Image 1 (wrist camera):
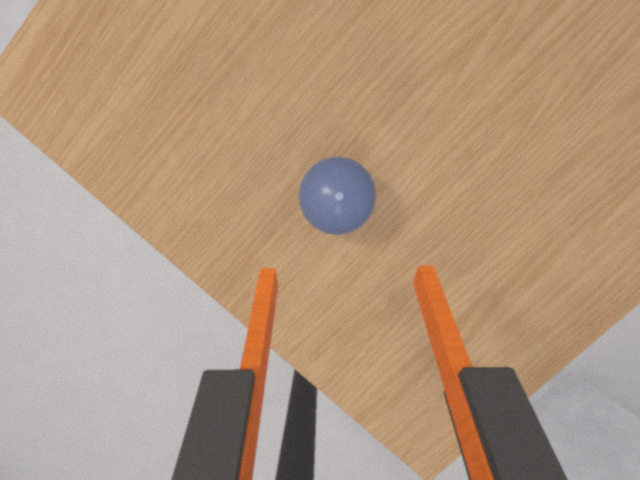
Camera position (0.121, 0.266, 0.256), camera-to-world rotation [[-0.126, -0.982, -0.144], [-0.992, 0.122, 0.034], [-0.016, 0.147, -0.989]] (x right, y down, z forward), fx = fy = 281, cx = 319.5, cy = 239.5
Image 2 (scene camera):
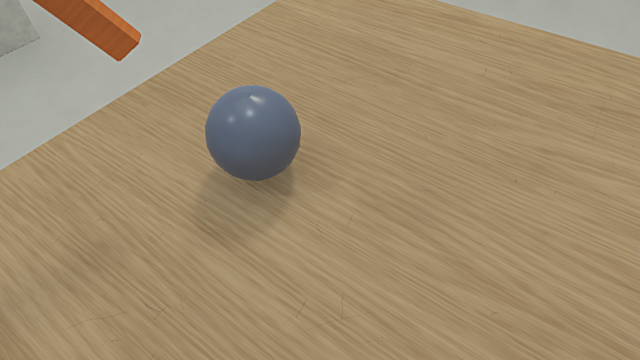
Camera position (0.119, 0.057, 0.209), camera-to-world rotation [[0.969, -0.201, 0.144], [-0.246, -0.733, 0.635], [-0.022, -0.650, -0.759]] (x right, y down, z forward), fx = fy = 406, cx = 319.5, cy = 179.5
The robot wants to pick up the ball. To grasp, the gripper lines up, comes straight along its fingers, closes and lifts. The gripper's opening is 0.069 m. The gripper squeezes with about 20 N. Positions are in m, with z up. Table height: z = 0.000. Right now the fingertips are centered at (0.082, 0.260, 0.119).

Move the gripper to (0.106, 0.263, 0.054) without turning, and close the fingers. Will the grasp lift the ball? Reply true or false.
false

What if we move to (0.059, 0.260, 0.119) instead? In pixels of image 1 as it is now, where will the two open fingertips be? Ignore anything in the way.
(283, 319) and (418, 317)

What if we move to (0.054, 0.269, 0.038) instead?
(287, 283) and (373, 282)

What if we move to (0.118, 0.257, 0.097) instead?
(279, 203) and (402, 201)

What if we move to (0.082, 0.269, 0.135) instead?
(250, 287) and (405, 285)

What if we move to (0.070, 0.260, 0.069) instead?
(291, 273) and (393, 271)

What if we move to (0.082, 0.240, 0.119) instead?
(314, 271) and (453, 268)

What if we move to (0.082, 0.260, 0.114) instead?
(278, 273) and (411, 270)

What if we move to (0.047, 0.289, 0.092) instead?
(245, 324) and (357, 323)
